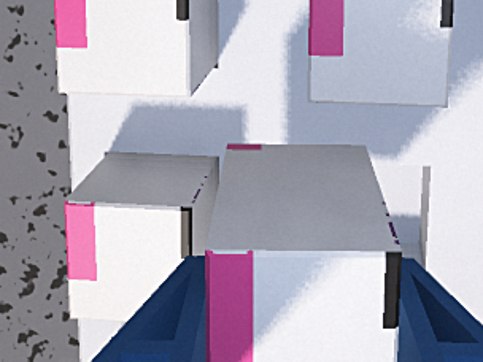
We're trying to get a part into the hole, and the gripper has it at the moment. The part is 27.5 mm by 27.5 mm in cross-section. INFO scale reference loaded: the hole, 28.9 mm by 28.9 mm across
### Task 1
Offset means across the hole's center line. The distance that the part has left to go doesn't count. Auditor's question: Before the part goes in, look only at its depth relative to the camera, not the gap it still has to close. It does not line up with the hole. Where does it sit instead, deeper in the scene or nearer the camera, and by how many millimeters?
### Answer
Nearer the camera, 14.9 mm
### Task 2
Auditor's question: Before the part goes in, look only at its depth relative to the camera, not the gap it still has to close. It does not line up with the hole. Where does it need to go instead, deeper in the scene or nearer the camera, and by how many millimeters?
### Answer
Deeper in the scene, 14.9 mm
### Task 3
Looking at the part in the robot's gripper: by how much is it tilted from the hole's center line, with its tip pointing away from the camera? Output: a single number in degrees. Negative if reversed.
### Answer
1
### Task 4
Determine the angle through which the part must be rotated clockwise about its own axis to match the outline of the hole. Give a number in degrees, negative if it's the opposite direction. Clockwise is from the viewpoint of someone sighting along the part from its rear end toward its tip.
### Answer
0
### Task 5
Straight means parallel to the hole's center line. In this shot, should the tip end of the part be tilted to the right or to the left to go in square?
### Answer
It should be tilted to the right.
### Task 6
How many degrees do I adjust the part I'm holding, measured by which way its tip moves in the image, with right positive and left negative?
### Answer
6°
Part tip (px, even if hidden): (295, 207)
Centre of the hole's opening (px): (367, 219)
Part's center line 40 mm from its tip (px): (301, 321)
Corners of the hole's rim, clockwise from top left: (309, 160), (431, 166), (425, 277), (307, 270)
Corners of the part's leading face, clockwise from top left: (230, 145), (361, 146), (357, 267), (231, 266)
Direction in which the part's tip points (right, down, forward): [0.00, -0.18, 0.98]
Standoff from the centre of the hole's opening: 28.6 mm
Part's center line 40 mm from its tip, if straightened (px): (274, 323)
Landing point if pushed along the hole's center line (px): (304, 156)
